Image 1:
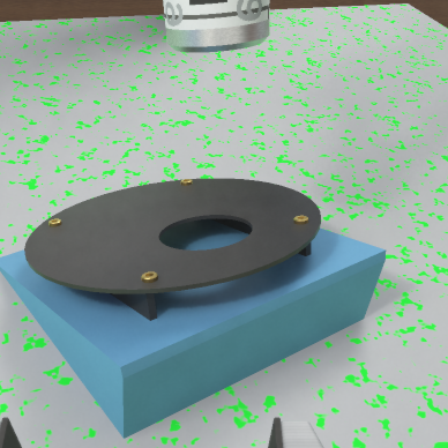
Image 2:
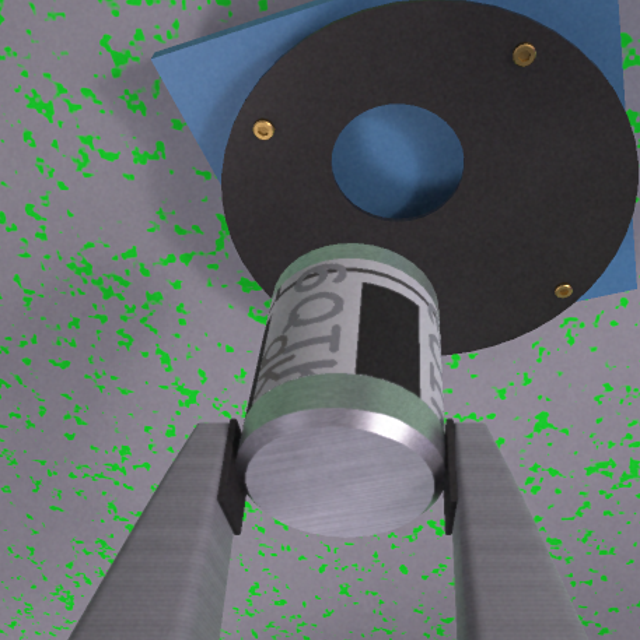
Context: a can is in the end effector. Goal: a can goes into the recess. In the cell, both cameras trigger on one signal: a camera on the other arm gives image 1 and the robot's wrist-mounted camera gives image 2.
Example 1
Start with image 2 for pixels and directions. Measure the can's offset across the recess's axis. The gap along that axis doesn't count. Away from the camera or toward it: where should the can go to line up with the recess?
Away from it
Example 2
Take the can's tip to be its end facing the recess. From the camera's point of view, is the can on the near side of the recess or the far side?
The near side.
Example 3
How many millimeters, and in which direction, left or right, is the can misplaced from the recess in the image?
9.2 mm, left
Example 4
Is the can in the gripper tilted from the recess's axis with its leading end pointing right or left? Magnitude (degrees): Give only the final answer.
1° right
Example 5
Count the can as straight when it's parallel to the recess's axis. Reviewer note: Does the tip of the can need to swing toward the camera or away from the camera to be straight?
The tip needs to swing 2° toward the camera.
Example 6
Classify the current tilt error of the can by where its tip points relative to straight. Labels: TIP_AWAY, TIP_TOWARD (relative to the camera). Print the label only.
TIP_AWAY
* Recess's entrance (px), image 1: x=205, y=231
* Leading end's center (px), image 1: x=218, y=44
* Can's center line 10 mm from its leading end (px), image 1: x=216, y=11
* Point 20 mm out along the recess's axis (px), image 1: x=200, y=183
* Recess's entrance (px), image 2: x=397, y=166
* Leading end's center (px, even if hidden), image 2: x=356, y=305
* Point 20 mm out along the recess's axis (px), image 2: x=397, y=206
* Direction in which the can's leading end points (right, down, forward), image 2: [0.01, -0.69, 0.72]
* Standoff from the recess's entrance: 68.3 mm
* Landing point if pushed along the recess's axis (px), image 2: x=366, y=141
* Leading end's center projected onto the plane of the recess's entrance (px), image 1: x=232, y=233
